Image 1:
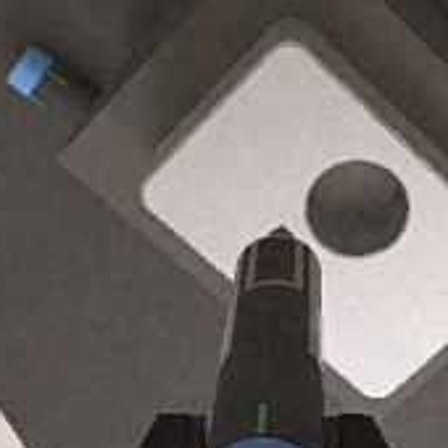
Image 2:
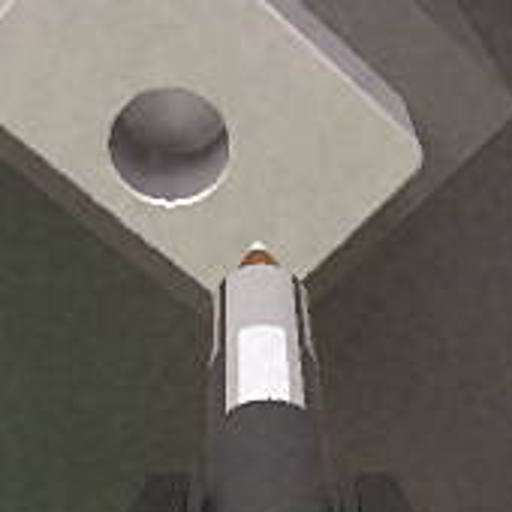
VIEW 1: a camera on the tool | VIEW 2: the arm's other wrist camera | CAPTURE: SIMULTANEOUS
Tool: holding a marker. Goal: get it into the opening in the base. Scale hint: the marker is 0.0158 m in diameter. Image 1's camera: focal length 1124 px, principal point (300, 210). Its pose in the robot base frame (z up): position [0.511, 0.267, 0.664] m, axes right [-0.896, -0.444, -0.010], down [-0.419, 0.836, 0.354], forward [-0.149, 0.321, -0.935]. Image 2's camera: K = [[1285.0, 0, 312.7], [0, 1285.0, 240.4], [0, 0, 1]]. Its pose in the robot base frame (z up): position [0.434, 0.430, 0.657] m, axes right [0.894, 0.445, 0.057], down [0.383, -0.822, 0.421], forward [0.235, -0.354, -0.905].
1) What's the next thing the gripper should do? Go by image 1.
Shift the marker 16.4 mm to the right and 7.9 mm away from the viewer. Then push it straight in.

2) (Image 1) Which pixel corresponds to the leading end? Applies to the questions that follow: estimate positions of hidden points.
(281, 227)

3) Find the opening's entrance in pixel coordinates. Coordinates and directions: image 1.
(357, 209)

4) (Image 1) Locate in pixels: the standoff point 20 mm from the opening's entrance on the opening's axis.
(360, 242)

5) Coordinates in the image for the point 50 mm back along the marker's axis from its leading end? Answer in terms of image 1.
(273, 341)

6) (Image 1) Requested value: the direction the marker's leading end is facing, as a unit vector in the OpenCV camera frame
[0.01, -0.35, 0.94]

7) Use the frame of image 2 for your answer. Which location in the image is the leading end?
(257, 246)

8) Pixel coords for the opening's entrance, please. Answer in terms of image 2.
(169, 147)

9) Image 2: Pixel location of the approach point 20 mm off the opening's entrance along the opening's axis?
(164, 186)

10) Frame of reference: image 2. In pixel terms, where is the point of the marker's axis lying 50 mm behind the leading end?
(264, 396)

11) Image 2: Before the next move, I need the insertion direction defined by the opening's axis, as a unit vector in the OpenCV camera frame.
[-0.06, -0.42, 0.91]

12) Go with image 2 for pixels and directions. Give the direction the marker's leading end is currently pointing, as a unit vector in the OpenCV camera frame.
[-0.06, -0.42, 0.91]

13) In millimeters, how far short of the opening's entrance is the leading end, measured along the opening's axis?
30.2 mm

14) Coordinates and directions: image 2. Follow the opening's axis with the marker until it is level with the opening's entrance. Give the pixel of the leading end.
(255, 181)

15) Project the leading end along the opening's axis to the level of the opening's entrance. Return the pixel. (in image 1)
(285, 178)
